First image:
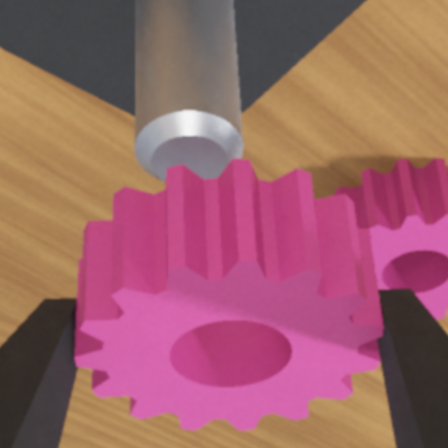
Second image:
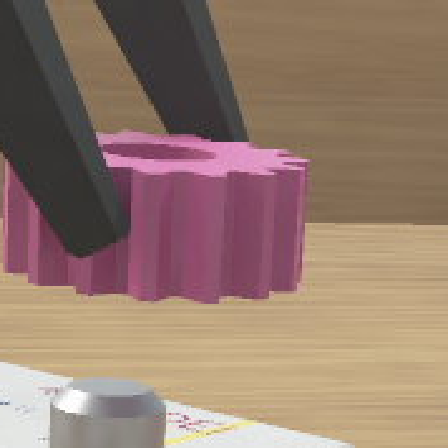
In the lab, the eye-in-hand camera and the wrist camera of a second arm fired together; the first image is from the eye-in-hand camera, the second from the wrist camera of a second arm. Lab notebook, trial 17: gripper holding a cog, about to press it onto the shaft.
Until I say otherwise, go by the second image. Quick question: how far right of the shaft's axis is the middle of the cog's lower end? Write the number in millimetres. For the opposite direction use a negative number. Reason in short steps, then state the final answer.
Leading end at x=151, y=273, shaft at x=109, y=386
Gap along the axis ≈ 13.0 mm
Pushed straight on, it lands at x=146, y=384
Its miss has a component of 36.9 px right
Scale that way ≈ 8.62 px/mm
Offset = 36.9 / 8.62 = 4.3 mm
So: +4.3
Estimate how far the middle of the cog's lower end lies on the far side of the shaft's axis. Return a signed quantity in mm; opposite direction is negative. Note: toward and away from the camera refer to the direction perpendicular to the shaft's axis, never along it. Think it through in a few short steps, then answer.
The second image: leading end at x=151, y=273, shaft at x=109, y=386
The first image: leading end at x=225, y=258, shaft at x=189, y=161
Let g be the gap along the axis, d the offset away from the second image's camera, and s the offset to the right in the second image
s ≈ 4.3 mm
In the second image it looks 13.2 mm out along the axis: 0.98 g + 0.22 d = 13.2
In the first image it looks 4.0 mm across the axis (right is positive): 0.9 d + 0.44 s = 4.0
Solving: g = 12.9 mm, d = 2.3 mm
So: +2.3
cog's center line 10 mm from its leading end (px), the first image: x=229, y=327
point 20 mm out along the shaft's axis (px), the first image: x=193, y=292
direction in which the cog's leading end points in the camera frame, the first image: [-0.06, -0.81, 0.59]
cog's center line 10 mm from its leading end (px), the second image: x=155, y=185
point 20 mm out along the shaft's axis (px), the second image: x=116, y=212
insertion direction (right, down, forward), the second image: [-0.08, 0.94, 0.34]
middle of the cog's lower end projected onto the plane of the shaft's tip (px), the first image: x=221, y=176
